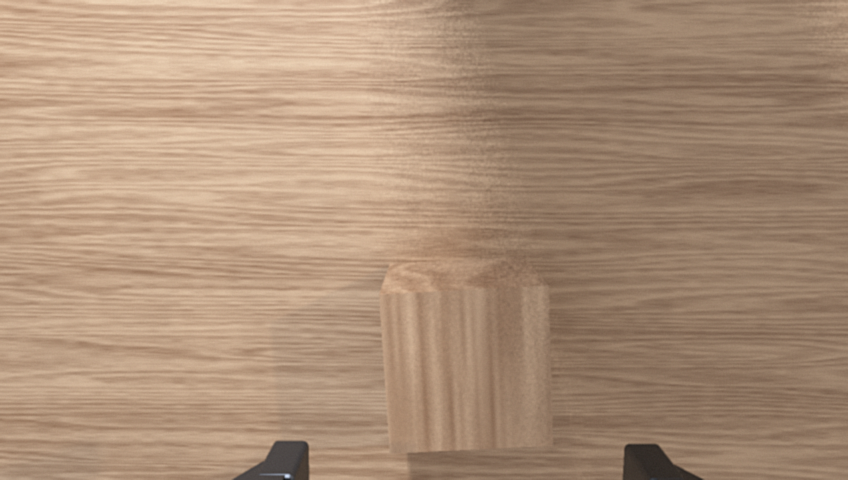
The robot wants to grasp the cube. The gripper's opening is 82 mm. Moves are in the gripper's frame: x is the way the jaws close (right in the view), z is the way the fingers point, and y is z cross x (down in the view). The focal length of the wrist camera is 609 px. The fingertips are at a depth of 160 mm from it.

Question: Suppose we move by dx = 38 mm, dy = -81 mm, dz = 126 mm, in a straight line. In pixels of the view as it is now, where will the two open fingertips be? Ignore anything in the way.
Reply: (444, 155) and (627, 156)

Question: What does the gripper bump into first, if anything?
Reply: Nothing

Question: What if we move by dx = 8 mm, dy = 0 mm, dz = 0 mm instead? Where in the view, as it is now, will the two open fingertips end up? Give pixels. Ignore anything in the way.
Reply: (340, 470) and (653, 473)
